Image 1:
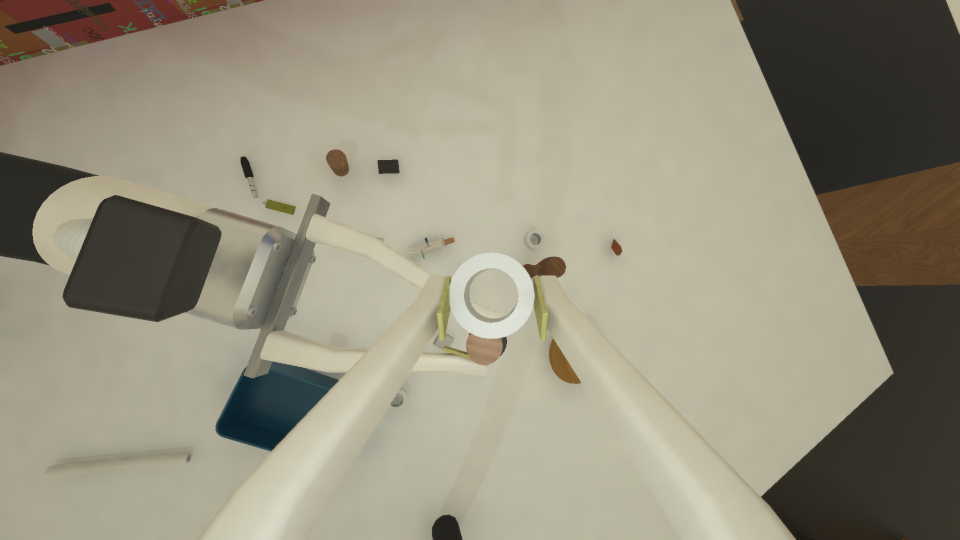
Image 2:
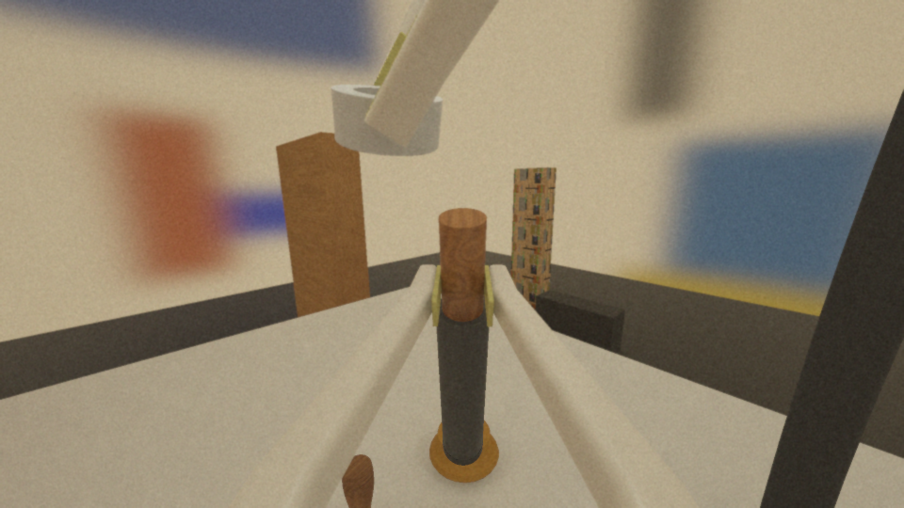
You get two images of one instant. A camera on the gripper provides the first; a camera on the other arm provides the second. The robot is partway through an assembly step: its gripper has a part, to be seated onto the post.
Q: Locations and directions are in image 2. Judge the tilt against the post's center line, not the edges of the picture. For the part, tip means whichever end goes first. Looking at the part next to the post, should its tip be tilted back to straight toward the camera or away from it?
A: Its tip should be tilted back toward the camera.
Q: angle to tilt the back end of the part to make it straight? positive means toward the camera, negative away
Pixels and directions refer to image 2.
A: -2°
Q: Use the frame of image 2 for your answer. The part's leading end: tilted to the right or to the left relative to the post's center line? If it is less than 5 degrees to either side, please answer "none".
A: left
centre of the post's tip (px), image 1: x=484, y=346
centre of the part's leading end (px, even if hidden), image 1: x=493, y=293
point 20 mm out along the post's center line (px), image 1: x=482, y=349
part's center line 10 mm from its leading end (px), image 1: x=491, y=295
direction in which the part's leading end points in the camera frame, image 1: [0.11, 0.03, 0.99]
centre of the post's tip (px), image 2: x=462, y=217
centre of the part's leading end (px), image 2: x=388, y=141
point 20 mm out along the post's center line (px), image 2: x=462, y=161
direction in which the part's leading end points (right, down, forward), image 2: [-0.11, 0.84, 0.53]
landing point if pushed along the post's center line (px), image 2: x=397, y=219
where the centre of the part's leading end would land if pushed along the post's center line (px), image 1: x=494, y=298
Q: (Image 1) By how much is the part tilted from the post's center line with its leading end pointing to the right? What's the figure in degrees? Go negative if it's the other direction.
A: 3
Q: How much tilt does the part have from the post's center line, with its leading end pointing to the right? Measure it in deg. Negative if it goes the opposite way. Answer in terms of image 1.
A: 3
